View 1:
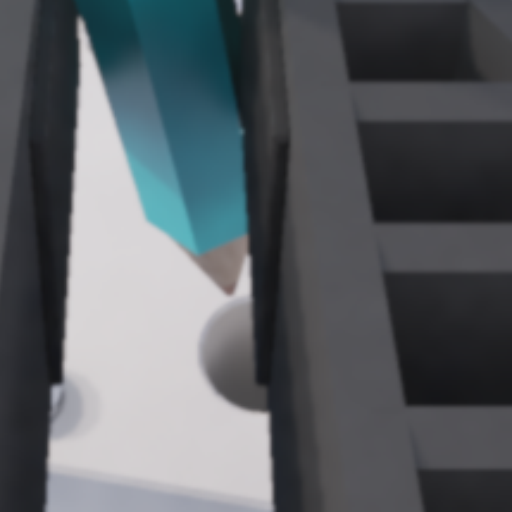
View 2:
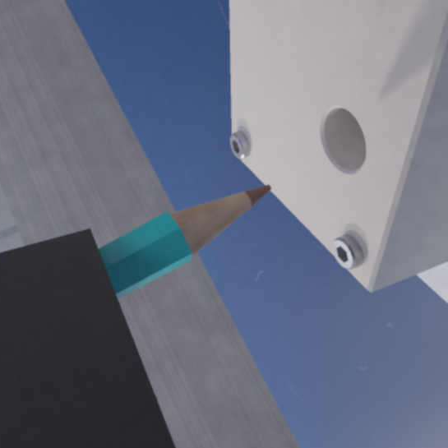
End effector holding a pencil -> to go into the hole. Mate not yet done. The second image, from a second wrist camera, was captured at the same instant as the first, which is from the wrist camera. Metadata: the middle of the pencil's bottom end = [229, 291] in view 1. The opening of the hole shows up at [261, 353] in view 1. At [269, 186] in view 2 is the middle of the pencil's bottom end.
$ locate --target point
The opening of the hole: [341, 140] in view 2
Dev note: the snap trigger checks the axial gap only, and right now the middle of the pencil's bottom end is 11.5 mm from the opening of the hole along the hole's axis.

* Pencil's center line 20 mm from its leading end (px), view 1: [198, 161]
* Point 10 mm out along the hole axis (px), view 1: [267, 301]
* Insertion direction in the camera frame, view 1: [0.01, 0.59, 0.81]
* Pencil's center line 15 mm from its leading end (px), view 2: [181, 234]
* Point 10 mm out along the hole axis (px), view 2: [278, 166]
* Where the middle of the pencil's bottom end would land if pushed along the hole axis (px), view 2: [340, 157]
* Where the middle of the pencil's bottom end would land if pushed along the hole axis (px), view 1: [225, 351]
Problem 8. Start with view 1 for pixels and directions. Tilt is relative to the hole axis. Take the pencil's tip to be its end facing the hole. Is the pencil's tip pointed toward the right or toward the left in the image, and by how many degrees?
Toward the right, 8°
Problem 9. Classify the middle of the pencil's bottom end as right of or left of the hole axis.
Left
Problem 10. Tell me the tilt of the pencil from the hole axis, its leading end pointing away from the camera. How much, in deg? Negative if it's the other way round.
1
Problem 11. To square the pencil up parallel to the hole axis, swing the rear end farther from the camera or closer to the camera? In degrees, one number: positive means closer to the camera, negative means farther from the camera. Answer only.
-1
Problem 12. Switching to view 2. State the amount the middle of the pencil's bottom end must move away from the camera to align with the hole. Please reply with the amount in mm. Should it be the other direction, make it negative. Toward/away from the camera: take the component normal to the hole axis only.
-1.9
